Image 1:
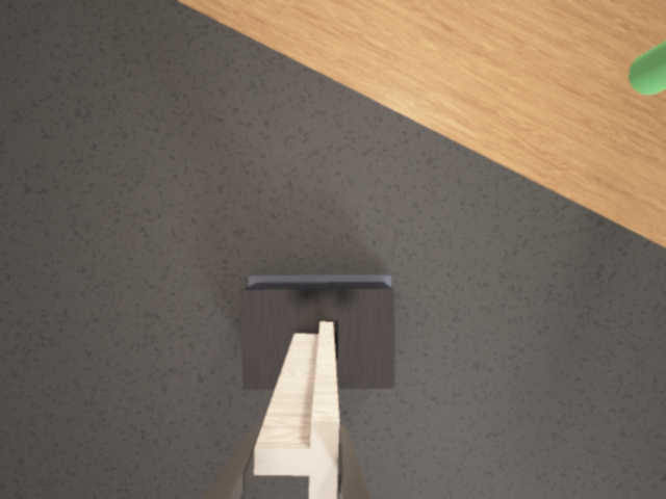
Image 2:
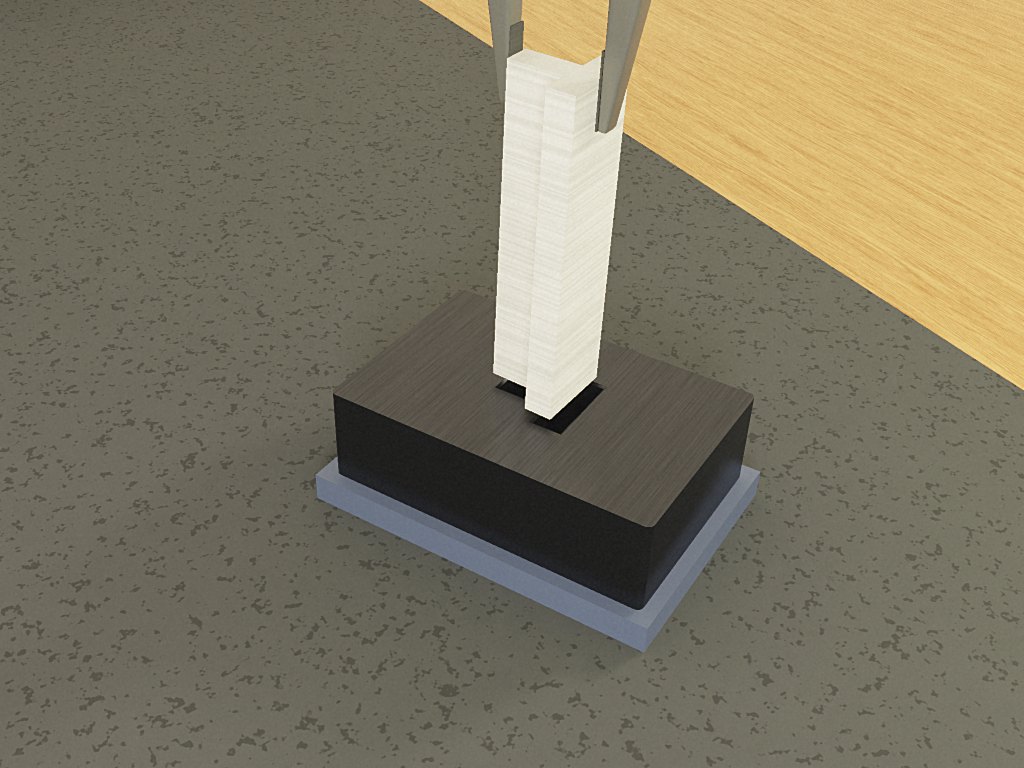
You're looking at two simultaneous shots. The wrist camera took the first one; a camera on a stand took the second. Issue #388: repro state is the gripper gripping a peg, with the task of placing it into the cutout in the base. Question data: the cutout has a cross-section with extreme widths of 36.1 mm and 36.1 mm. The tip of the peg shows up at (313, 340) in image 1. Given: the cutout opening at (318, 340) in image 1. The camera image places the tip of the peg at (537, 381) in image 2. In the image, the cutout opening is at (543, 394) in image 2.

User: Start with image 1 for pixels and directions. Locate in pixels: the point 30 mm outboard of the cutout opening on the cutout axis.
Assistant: (316, 353)

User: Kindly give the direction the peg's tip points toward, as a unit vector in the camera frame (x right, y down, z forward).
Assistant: [-0.02, -0.04, 1.00]

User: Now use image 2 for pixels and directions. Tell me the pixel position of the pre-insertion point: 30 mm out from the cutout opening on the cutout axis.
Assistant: (547, 333)

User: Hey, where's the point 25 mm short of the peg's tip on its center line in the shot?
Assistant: (540, 331)

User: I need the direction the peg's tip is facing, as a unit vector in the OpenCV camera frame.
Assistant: [-0.04, 0.80, 0.60]

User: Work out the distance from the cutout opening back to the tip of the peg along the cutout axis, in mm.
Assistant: 3.8

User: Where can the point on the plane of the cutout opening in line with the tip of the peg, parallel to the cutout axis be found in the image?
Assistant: (536, 389)

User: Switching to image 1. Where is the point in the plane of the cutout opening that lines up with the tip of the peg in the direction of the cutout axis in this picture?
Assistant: (313, 338)

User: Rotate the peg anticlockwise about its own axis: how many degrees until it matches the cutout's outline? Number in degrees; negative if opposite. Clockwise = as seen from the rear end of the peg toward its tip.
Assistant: 2

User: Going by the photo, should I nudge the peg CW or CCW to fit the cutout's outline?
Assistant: Nudge it 2° CCW.

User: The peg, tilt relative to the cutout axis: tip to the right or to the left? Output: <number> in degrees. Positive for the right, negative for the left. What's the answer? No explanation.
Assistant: -1

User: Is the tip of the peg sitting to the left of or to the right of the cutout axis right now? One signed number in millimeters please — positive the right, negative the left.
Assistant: -4.4
